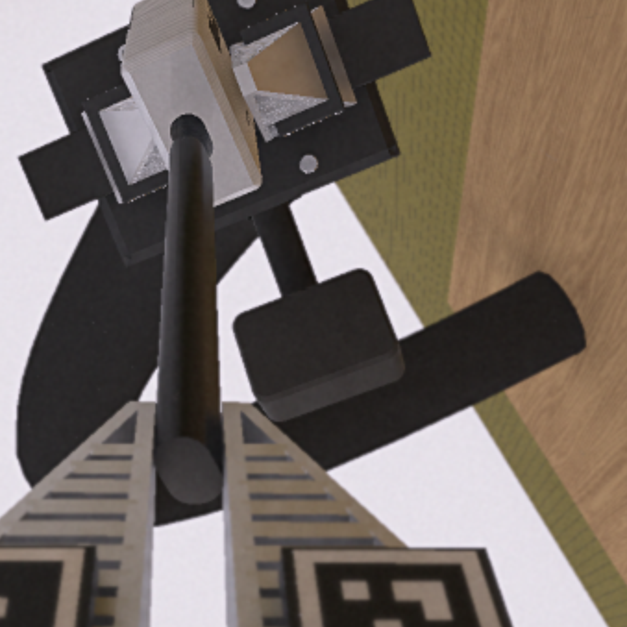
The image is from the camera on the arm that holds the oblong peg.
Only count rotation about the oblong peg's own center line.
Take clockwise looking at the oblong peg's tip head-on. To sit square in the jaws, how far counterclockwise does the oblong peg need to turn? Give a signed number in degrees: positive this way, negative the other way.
+24
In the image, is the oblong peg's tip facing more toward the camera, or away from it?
away
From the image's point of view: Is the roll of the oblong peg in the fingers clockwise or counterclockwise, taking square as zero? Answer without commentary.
counterclockwise
